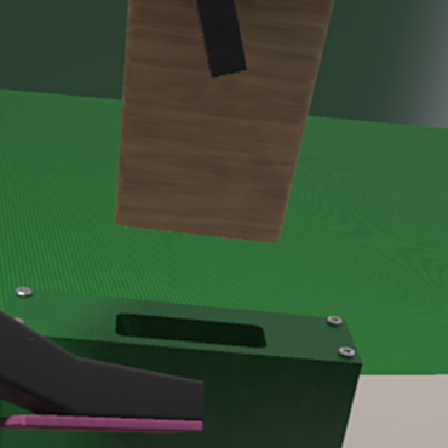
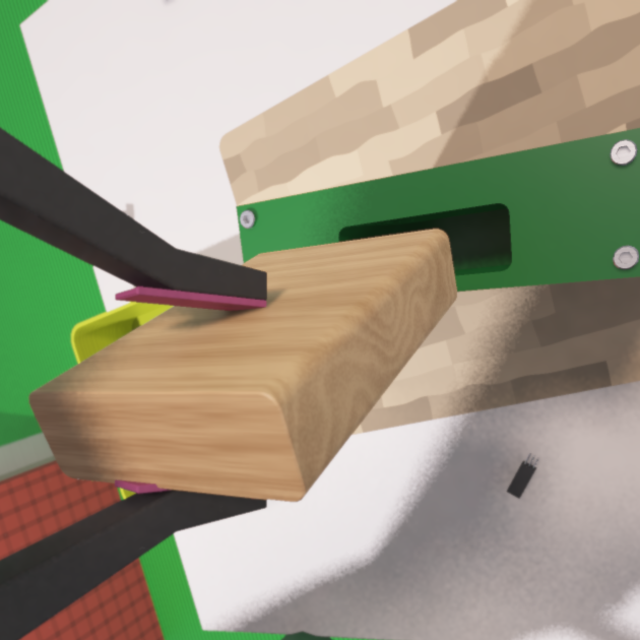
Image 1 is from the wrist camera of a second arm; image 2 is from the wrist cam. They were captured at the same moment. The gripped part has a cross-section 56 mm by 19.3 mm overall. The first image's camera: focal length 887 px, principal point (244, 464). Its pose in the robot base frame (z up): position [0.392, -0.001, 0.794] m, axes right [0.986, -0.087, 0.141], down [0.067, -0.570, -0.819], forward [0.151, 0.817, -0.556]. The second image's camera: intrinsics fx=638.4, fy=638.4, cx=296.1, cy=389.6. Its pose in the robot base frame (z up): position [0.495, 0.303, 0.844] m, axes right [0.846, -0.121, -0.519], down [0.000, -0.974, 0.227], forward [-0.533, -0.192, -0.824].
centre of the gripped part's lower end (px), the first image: (197, 218)
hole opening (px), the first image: (191, 330)
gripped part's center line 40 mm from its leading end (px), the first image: (213, 108)
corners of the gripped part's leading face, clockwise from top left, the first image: (116, 193), (275, 211), (279, 244), (114, 226)
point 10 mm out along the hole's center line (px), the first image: (194, 306)
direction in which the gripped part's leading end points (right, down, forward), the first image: [-0.16, 0.64, 0.75]
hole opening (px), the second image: (419, 247)
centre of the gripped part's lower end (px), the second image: (349, 277)
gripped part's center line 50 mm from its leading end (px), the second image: (250, 359)
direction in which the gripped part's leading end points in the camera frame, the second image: [0.47, -0.47, 0.75]
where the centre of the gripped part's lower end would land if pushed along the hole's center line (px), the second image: (412, 266)
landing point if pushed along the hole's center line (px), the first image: (184, 336)

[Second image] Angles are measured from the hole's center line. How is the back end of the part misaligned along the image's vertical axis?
Tilted down

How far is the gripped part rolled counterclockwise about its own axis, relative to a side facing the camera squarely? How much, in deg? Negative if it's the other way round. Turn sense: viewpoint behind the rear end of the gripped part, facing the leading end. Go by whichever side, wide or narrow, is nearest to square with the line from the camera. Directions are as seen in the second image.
-30

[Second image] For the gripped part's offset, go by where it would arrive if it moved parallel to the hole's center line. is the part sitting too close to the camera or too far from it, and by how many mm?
too far from the camera, 3.0 mm

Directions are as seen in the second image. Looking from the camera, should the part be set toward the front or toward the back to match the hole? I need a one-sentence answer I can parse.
It should be set toward the front.

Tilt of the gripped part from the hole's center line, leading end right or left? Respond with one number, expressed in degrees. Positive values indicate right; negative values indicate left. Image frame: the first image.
-2

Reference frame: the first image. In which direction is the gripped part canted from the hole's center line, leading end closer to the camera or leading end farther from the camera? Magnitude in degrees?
farther, 15°
